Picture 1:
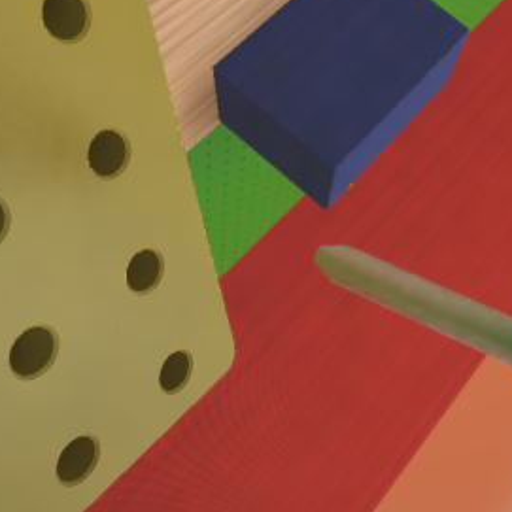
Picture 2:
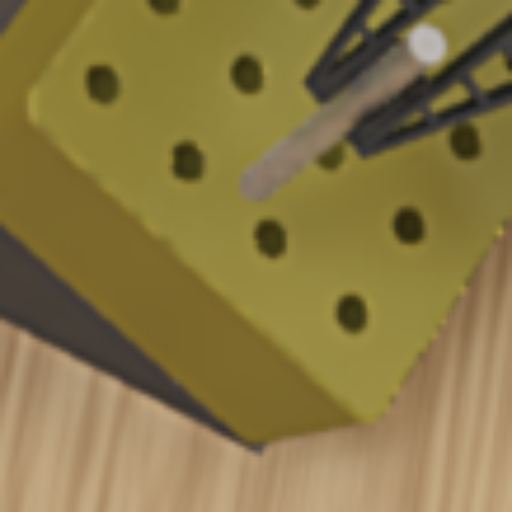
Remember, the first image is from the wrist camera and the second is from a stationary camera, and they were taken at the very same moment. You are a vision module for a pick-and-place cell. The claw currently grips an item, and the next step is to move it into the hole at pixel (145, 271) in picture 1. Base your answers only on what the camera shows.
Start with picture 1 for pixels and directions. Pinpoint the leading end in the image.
(320, 254)
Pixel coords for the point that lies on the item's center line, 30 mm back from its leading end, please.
(498, 335)
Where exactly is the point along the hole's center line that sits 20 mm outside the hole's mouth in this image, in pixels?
(240, 298)
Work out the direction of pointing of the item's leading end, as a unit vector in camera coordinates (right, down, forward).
[-0.85, -0.32, 0.41]
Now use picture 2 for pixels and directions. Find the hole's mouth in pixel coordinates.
(189, 161)
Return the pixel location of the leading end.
(248, 191)
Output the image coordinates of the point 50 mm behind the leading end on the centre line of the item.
(366, 94)
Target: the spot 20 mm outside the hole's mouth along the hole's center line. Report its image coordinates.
(245, 142)
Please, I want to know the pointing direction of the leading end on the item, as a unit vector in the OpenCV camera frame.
[-0.35, 0.27, 0.90]
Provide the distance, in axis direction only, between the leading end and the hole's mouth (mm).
27.8 mm
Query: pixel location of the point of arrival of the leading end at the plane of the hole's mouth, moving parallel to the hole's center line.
(169, 216)
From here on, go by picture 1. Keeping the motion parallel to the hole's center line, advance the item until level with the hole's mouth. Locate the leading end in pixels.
(187, 223)
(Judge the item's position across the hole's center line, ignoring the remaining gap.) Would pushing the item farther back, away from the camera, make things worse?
Yes
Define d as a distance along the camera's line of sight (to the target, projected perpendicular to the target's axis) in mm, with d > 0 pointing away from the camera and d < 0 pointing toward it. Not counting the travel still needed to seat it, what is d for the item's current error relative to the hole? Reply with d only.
6.0
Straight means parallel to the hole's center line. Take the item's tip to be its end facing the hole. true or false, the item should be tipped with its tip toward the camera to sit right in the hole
false
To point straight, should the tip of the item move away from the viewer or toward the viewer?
away
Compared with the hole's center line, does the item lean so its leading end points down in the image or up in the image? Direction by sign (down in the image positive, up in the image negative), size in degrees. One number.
-9
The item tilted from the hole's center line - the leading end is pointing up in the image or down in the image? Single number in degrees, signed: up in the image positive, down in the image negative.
9
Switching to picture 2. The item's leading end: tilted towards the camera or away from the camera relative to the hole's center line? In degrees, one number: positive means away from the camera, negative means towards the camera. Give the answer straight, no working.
4
